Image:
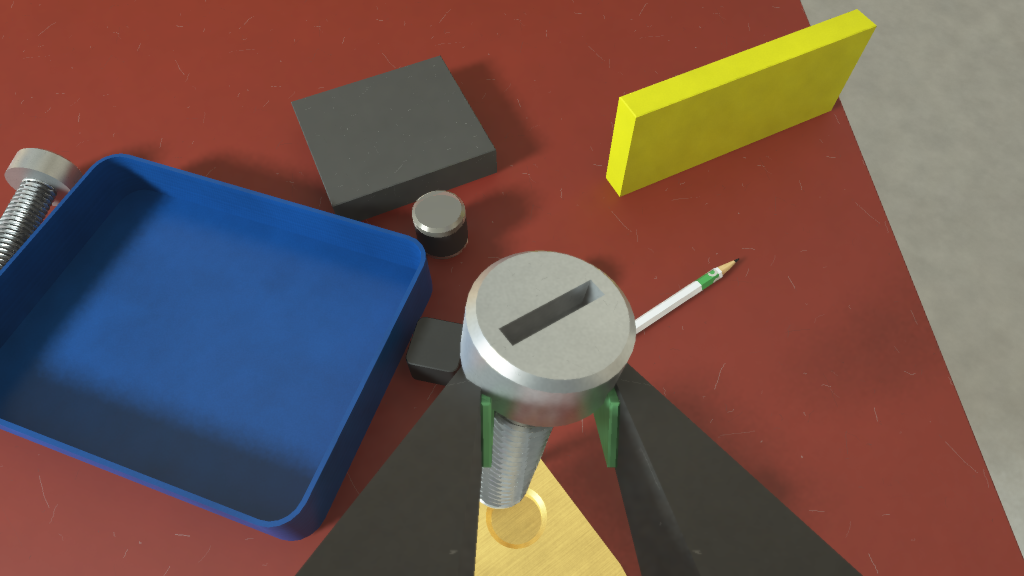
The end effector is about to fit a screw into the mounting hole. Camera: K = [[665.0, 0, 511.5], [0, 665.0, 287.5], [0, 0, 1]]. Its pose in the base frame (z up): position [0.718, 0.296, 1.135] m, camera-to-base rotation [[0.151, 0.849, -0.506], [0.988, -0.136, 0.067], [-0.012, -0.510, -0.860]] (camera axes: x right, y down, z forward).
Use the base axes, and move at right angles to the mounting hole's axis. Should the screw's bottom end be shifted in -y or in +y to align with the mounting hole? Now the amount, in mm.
6 mm +y
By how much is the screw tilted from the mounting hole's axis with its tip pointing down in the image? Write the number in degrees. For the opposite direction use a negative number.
7
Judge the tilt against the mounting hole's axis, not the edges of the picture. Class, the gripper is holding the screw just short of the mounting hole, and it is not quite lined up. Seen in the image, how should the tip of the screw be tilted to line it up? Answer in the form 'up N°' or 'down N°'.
up 7°
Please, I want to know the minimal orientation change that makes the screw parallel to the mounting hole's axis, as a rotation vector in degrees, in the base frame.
[10, 5, 0]
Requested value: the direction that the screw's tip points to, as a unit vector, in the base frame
[0.09, -0.17, -0.98]
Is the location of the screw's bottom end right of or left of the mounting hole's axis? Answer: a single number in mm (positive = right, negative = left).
-6
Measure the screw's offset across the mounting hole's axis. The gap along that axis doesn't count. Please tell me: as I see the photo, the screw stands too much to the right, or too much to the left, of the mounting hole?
Too much to the left
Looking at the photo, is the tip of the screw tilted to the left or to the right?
To the left.
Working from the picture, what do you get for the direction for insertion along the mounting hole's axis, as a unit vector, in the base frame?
[0.00, 0.00, -1.00]
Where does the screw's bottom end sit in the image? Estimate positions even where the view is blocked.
[498, 481]
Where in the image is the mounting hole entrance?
[516, 516]
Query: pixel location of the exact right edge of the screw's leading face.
[525, 482]
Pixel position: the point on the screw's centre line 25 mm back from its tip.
[508, 450]
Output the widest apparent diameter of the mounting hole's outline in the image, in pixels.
53
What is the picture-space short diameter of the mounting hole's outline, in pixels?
51
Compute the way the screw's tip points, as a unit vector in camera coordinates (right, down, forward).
[-0.14, 0.60, 0.79]
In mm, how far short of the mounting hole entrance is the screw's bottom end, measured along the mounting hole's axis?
Hard to tell from nearly end-on: about 45 to 74 mm. A look from the side would settle it.
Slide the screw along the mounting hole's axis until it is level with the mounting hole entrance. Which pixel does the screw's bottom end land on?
[502, 516]
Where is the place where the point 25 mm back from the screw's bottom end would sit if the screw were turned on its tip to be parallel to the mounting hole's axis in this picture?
[496, 459]
